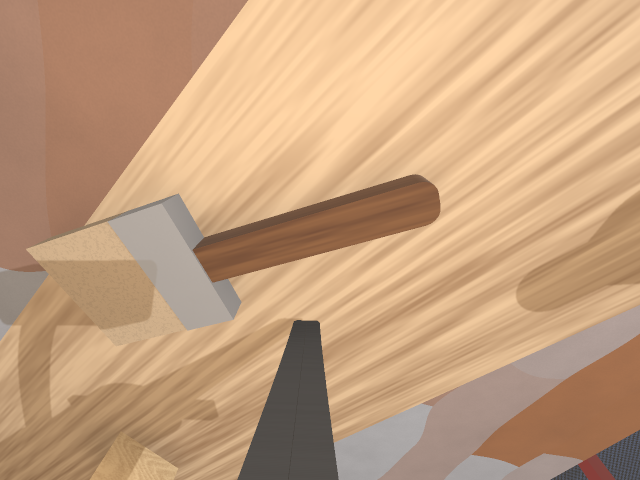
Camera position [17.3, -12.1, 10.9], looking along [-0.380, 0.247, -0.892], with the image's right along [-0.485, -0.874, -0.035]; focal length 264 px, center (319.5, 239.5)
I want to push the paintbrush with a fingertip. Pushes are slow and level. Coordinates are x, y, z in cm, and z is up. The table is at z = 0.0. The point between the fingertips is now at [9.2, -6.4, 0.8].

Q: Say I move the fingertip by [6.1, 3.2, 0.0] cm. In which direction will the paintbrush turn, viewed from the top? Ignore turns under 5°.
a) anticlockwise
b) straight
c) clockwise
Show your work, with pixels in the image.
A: The push goes from [307, 322] to [178, 256].
In the image, it goes mostly left.
The center of mass is at [196, 263].
The push's line passes through the center of mass.
Pushing left, through the center of mass, slides it with almost no turn.
Answer: b
